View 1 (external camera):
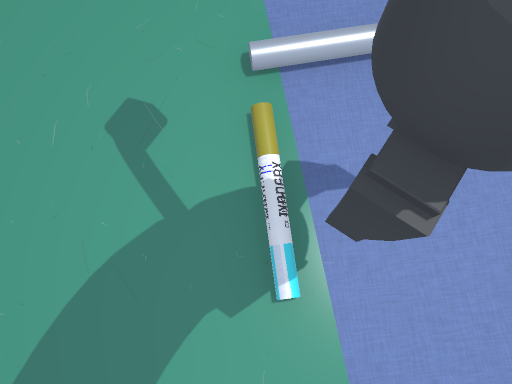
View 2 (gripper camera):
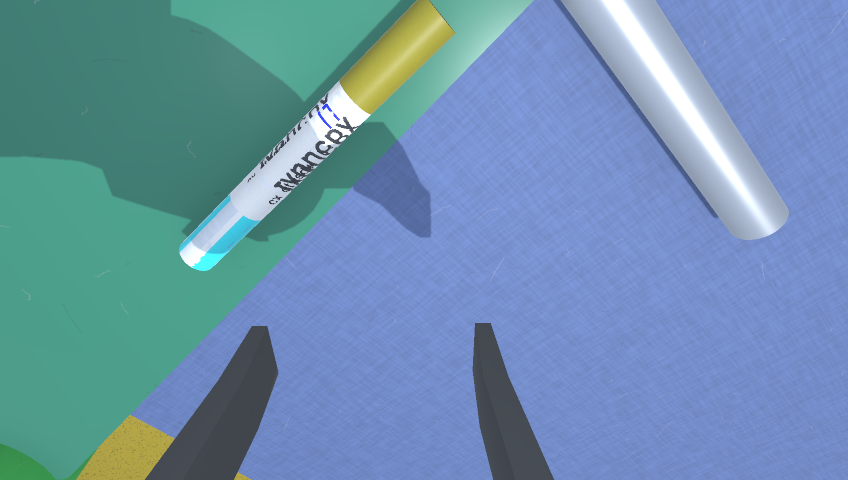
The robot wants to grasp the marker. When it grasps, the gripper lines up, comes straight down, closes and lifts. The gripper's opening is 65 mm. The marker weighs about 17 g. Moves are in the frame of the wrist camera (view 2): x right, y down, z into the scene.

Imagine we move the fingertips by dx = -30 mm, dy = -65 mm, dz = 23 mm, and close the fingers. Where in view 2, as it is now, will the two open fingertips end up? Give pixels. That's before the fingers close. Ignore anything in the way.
(212, 161) and (386, 158)

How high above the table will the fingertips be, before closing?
13 mm

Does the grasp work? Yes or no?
No

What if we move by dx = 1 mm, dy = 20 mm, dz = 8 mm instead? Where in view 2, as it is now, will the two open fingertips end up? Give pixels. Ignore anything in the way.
(285, 403) and (474, 401)

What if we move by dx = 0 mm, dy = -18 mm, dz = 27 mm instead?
(296, 286) and (465, 283)

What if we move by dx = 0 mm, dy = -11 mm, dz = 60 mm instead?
(316, 293) and (459, 291)

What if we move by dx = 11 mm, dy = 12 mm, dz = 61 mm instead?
(341, 344) and (484, 342)

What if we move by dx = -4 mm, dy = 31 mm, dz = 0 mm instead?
(261, 444) and (461, 442)

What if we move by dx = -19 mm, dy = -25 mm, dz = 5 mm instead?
(221, 273) and (415, 270)

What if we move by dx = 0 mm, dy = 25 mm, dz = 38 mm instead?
(303, 389) and (463, 387)

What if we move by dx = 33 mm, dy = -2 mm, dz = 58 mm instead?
(388, 315) and (532, 313)
